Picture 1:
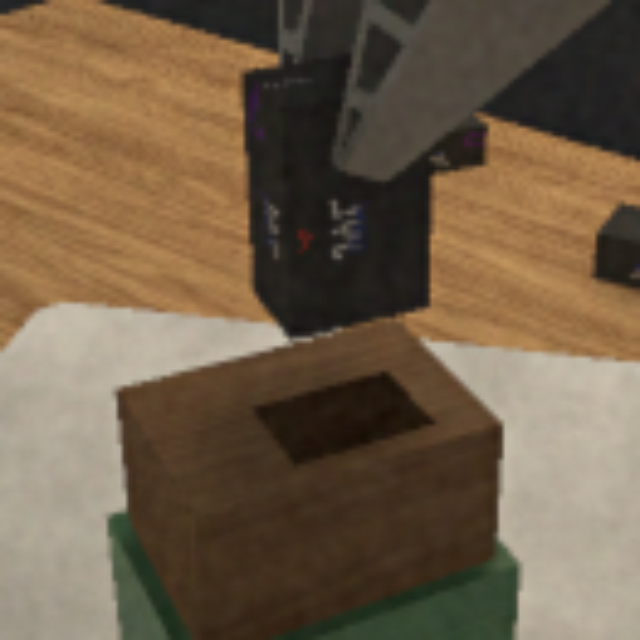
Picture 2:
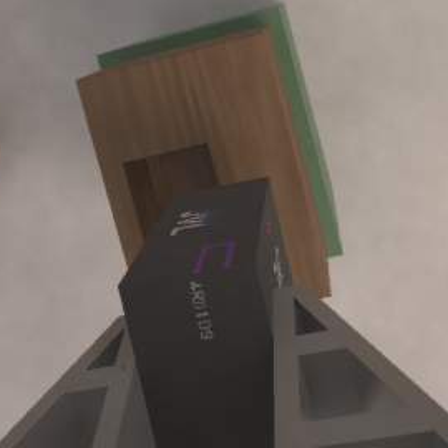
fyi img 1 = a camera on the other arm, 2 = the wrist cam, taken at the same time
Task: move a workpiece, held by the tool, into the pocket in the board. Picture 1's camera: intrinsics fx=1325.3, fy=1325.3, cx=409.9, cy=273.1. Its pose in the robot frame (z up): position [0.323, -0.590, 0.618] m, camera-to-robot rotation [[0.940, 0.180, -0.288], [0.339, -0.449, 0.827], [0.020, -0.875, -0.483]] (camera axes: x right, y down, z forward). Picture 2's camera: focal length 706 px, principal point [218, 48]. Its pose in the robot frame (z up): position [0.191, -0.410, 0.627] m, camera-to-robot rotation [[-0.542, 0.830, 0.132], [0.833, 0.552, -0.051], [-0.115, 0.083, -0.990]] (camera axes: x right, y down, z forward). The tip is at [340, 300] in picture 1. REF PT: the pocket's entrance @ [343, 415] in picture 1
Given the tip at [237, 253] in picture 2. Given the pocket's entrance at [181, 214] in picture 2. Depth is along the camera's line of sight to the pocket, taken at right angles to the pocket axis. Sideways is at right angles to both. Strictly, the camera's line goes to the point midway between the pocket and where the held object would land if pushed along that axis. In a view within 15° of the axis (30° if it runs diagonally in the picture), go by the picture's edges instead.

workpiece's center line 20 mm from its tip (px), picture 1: [338, 204]
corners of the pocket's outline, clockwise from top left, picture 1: [251, 408], [387, 370], [436, 423], [294, 466]
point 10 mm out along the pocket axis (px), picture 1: [343, 370]
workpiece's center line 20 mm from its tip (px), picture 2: [226, 296]
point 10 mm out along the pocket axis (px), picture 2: [173, 229]
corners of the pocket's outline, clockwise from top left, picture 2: [122, 162], [207, 142], [240, 265], [155, 283]
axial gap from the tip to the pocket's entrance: 16 mm
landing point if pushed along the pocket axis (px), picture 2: [243, 225]
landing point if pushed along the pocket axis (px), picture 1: [341, 374]
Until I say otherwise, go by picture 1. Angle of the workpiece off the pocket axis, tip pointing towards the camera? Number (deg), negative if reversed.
0
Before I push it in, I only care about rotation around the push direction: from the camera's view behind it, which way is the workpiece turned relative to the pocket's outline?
Clockwise
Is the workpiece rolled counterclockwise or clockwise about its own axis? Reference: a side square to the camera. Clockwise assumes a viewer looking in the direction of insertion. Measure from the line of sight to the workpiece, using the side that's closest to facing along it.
counterclockwise
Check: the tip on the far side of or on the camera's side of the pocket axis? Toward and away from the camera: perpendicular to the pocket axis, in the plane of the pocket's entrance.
far side
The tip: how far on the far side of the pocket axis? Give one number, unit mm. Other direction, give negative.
14
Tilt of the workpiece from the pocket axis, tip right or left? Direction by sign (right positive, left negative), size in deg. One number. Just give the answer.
1
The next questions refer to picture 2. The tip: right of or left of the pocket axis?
right
